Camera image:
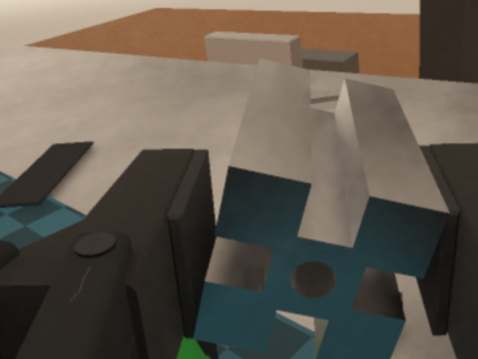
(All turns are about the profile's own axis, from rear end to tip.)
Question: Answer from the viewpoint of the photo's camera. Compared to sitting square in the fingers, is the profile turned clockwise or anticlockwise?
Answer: Clockwise
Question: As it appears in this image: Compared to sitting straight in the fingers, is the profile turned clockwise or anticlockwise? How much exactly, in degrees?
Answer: Clockwise, 15°
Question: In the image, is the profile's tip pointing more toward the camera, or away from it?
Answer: Away
